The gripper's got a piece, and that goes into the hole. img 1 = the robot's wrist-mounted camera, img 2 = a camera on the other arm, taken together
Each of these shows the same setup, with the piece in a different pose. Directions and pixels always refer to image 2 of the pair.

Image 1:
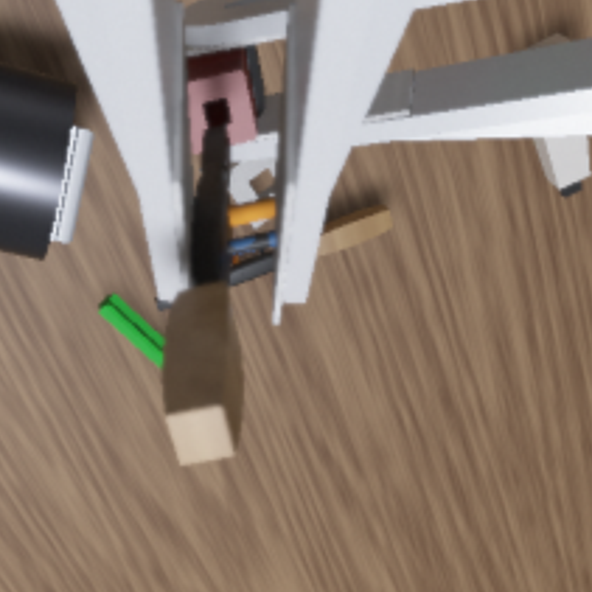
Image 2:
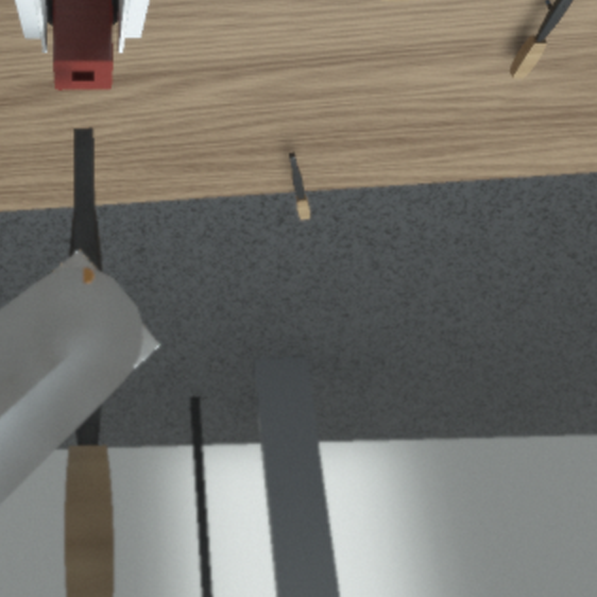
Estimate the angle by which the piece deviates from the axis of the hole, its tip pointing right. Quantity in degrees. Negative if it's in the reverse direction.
0
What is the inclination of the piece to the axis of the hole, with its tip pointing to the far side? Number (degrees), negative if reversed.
0
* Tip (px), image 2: (83, 132)
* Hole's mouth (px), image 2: (83, 76)
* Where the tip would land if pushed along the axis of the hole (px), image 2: (83, 75)
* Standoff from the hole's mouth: 11.1 mm

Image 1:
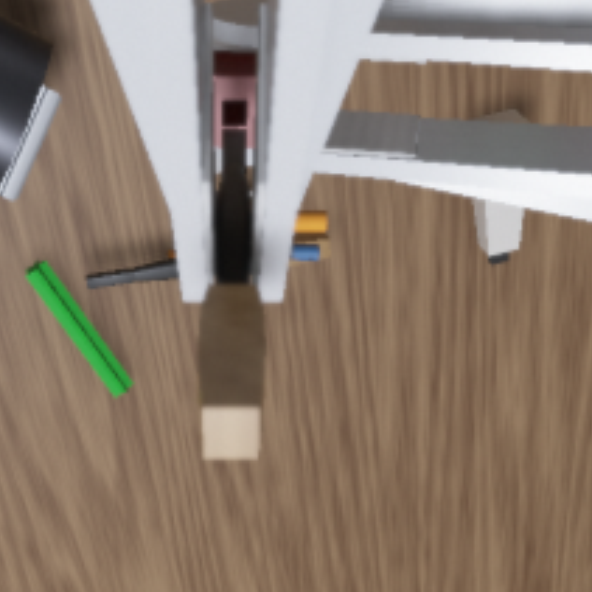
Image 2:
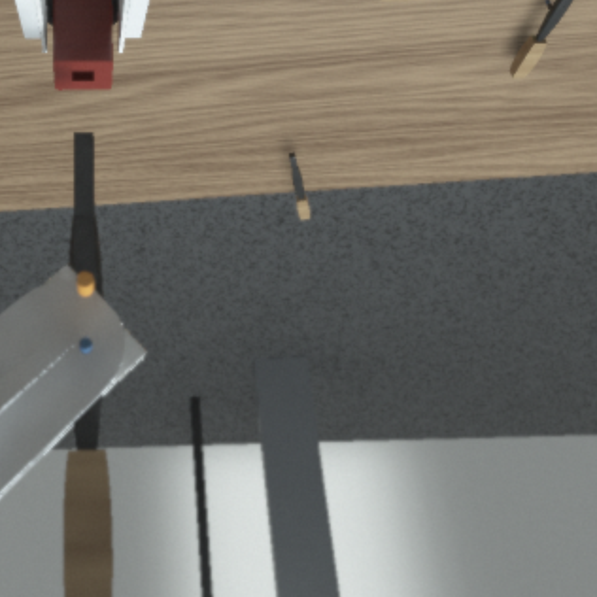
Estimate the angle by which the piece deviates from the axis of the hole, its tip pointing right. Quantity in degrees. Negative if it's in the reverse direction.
0
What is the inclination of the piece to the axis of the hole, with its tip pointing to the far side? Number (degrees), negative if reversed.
0
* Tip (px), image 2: (83, 136)
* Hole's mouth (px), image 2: (83, 76)
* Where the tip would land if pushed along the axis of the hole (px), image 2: (83, 76)
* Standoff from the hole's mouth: 11.7 mm
